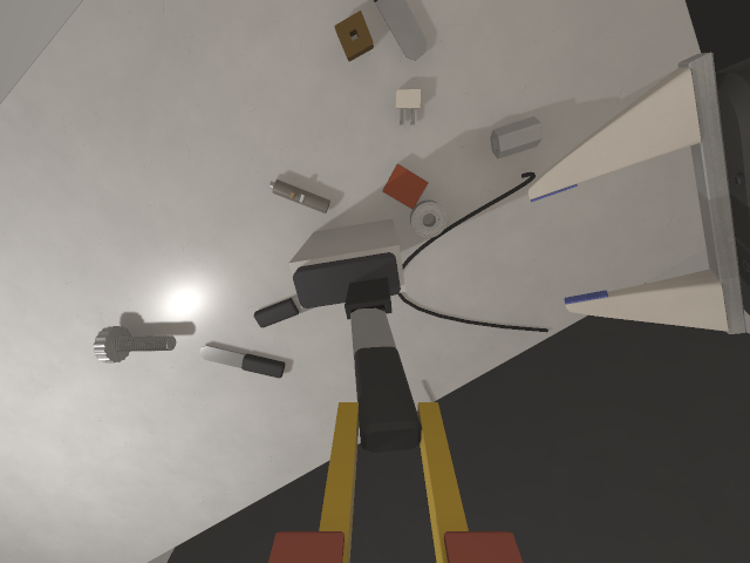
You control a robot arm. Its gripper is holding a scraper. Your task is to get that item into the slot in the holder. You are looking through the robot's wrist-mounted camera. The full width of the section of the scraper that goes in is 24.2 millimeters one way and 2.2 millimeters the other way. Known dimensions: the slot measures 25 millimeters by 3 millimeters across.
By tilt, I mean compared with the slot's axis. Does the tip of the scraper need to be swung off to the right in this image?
Yes.
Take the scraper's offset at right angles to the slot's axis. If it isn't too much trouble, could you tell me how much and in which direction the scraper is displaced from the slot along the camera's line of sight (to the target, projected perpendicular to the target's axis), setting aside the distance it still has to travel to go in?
2.9 mm toward the camera
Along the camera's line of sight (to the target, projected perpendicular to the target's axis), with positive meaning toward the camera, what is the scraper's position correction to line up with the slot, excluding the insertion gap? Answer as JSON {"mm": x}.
{"mm": -2.9}
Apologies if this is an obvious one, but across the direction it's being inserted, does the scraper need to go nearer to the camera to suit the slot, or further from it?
further
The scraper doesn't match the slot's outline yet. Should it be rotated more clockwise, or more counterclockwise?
It should be rotated more counterclockwise.
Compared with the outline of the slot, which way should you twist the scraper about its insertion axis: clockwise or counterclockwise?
Twist it counterclockwise.
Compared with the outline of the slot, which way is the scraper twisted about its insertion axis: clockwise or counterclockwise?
It's twisted clockwise.
